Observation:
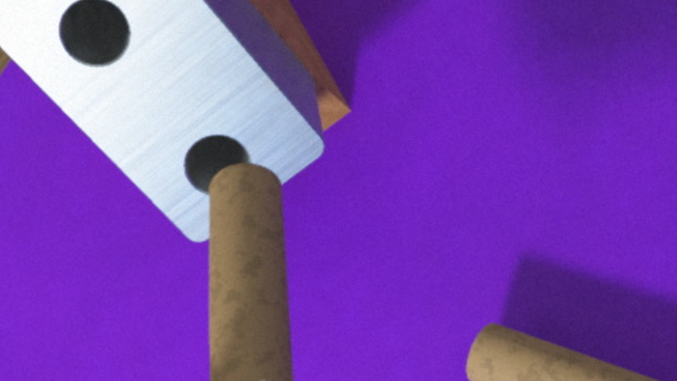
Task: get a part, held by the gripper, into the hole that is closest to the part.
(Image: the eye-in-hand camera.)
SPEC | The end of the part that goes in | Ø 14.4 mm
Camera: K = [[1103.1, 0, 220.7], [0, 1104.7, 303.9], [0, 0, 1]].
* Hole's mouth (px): (217, 165)
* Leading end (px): (245, 189)
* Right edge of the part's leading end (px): (281, 189)
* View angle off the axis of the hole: 25°
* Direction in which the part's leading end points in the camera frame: [-0.01, -0.78, 0.63]
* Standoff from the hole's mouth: 38.4 mm
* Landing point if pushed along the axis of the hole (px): (242, 113)
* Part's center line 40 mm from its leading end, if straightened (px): (249, 298)

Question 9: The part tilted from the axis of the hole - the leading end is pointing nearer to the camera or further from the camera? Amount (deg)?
Nearer, 18°

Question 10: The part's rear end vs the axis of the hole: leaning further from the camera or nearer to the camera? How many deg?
Further, 18°

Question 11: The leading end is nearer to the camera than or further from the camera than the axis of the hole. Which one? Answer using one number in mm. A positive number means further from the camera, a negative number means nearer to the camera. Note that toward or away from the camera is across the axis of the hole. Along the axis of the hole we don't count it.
-13.0
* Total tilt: 18°
